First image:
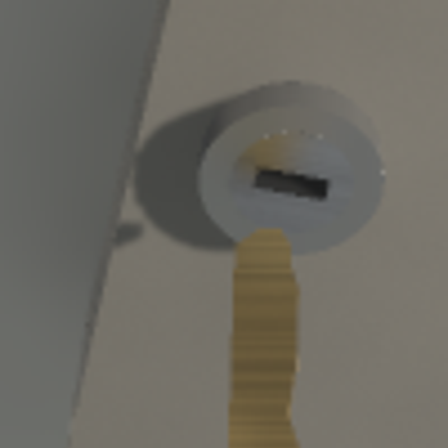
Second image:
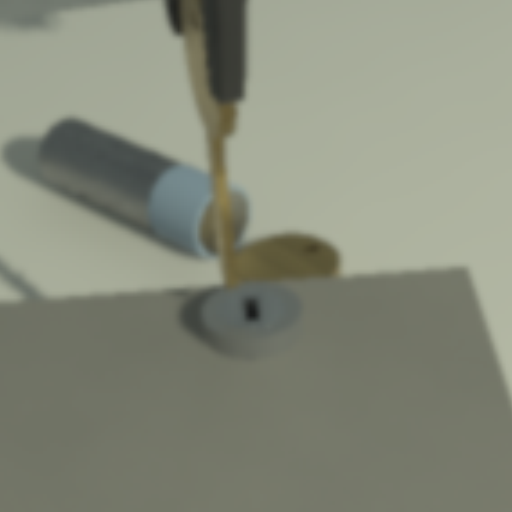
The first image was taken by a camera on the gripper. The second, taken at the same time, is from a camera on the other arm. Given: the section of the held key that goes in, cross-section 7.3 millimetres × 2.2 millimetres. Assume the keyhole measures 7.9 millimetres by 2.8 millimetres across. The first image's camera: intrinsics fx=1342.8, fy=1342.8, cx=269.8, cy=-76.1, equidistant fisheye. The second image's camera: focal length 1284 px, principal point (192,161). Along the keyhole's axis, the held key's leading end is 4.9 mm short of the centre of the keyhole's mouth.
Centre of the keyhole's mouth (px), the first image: (291,183)
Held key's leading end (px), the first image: (270,236)
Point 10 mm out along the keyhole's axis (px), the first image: (293,241)
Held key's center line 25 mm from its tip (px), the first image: (270,404)
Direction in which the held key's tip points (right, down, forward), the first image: [0.00, -0.42, 0.91]
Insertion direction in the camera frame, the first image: [0.00, -0.42, 0.91]
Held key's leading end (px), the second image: (230,285)
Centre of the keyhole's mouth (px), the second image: (251,309)
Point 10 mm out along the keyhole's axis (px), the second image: (247,266)
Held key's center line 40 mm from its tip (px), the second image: (211,100)
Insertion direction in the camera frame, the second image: [0.10, 0.88, 0.46]
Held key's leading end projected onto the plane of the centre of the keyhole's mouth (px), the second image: (232,306)
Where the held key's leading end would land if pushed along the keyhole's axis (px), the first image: (270,208)

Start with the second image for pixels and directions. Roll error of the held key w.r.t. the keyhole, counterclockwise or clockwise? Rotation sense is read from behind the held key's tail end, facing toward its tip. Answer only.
Counterclockwise

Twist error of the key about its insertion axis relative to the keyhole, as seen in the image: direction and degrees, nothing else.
counterclockwise 13.6°

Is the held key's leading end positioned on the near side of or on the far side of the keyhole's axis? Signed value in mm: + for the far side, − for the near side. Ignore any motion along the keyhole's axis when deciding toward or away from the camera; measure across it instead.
1.6

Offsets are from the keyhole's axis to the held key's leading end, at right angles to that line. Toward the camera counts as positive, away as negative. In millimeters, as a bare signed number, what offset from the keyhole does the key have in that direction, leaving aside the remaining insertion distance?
-1.6
